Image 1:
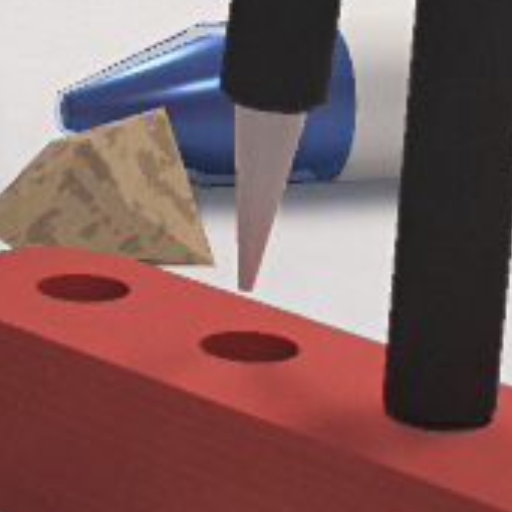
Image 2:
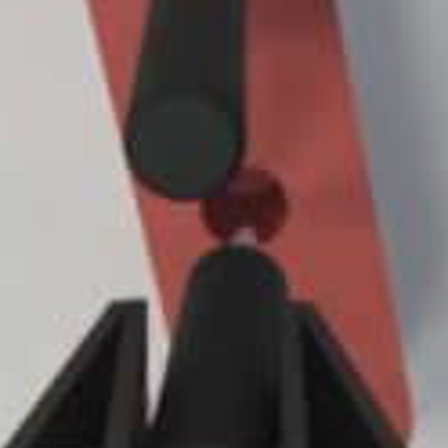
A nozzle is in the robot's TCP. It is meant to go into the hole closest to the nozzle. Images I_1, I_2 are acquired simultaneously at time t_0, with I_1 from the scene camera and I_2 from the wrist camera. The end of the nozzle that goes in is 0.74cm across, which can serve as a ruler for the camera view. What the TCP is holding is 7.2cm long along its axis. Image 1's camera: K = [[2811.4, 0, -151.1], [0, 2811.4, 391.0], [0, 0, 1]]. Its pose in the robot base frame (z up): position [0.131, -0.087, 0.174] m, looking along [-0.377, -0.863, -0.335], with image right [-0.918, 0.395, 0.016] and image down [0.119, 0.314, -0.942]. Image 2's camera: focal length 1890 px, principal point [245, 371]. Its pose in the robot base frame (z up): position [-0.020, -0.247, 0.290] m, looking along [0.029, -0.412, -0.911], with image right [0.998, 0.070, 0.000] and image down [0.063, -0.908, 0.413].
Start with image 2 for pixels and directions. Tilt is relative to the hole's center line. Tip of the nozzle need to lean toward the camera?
Yes

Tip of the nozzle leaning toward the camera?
No

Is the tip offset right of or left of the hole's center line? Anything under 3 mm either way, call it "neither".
neither

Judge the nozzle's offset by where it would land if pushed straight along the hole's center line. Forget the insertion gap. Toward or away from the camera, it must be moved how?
Toward the camera

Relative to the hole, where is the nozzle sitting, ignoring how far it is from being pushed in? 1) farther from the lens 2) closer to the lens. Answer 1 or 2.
1

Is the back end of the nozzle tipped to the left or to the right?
left

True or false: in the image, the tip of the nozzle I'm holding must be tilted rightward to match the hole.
False
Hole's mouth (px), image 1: [249, 346]
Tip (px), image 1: [245, 289]
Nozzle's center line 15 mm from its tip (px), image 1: [265, 147]
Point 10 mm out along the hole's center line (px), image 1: [255, 252]
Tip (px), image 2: [246, 232]
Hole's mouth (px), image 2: [244, 207]
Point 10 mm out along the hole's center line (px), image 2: [243, 238]
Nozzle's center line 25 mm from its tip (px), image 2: [234, 307]
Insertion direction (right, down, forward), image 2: [0.00, -0.41, 0.91]
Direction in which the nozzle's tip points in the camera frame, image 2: [0.05, -0.37, 0.93]
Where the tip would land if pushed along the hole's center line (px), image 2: [246, 215]
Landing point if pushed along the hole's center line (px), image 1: [241, 344]
